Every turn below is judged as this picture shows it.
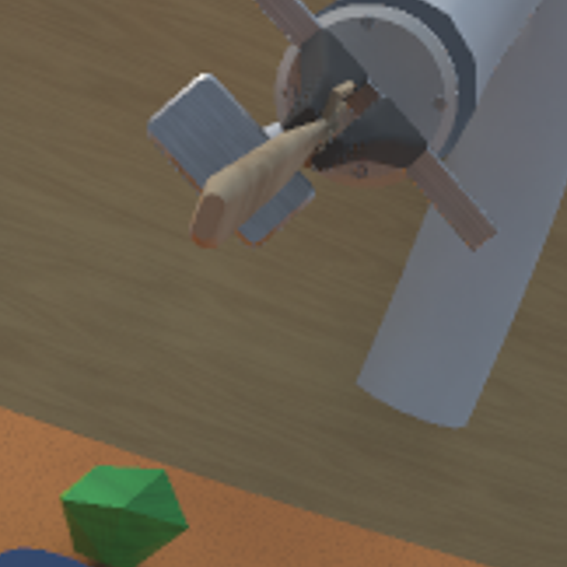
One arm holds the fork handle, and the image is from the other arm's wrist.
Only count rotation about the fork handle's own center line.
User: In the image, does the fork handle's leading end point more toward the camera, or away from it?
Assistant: toward
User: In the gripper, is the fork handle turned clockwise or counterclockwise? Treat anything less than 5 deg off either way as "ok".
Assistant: counterclockwise
